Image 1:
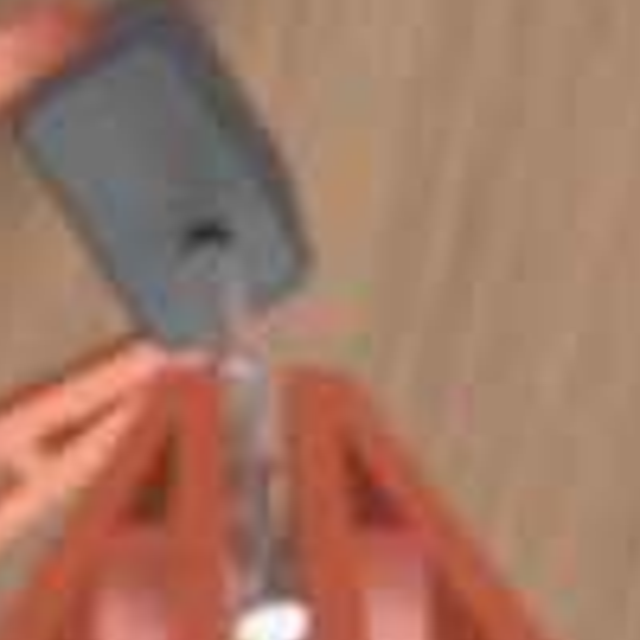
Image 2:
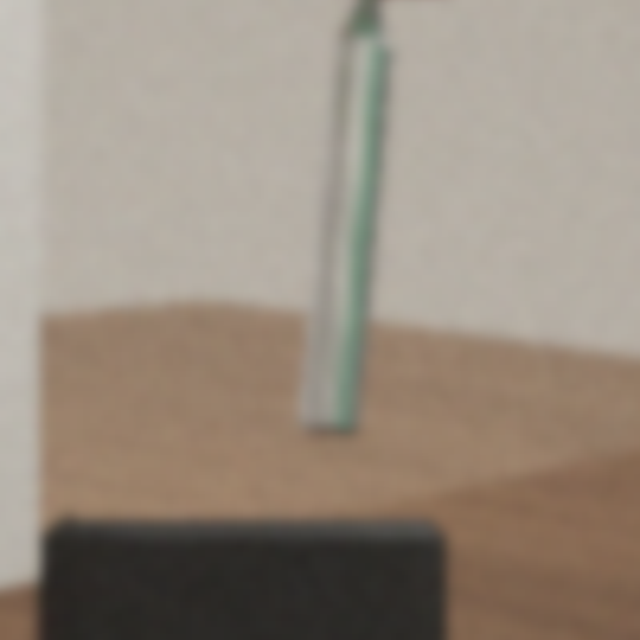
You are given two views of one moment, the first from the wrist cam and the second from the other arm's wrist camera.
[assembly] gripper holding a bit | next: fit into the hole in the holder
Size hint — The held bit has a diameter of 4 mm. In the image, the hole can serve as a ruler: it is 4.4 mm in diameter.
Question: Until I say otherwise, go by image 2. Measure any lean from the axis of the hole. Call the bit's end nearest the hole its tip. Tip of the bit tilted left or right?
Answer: Left
